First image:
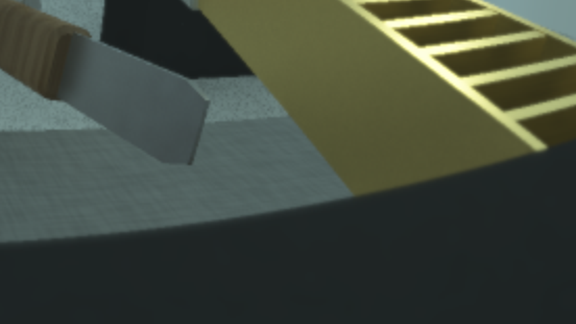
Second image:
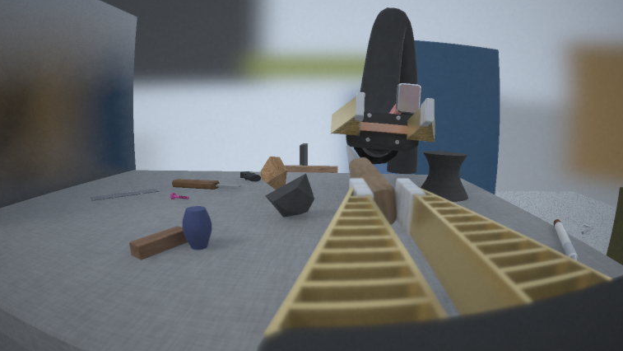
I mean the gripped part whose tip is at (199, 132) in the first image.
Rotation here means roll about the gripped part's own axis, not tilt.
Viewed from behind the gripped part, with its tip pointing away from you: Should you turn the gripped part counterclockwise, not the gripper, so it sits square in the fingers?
No
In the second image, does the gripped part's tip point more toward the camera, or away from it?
Away
